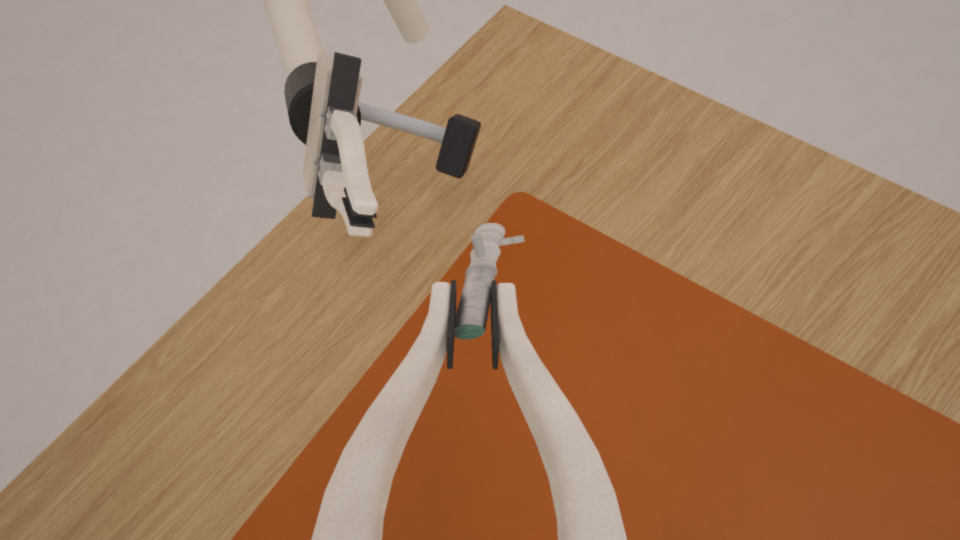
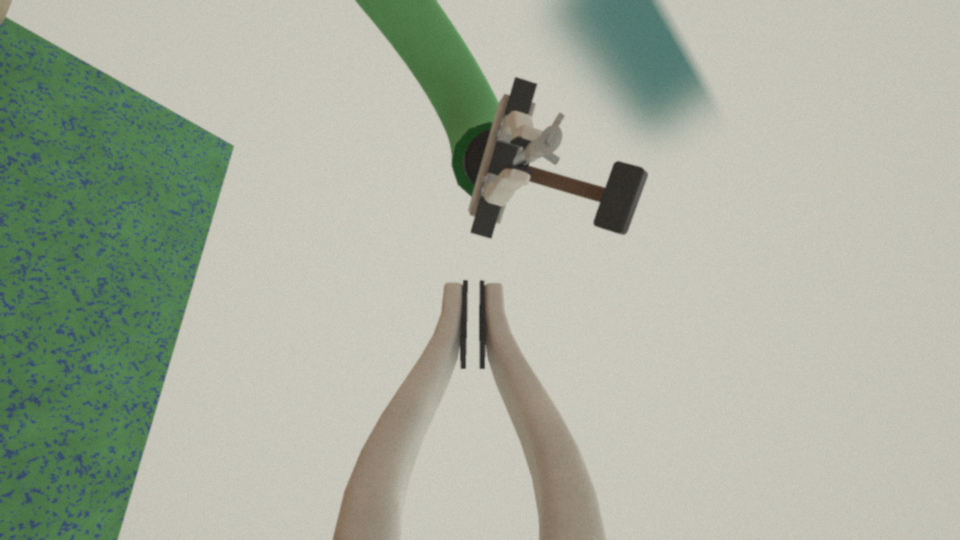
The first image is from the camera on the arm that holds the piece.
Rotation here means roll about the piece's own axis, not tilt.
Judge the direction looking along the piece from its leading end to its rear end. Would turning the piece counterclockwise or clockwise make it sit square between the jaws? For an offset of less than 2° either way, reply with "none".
Counterclockwise

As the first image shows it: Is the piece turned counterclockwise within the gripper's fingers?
Yes

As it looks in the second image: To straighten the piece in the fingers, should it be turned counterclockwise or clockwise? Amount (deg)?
16° counterclockwise

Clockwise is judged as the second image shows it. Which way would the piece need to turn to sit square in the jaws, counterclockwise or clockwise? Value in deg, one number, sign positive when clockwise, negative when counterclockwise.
-16
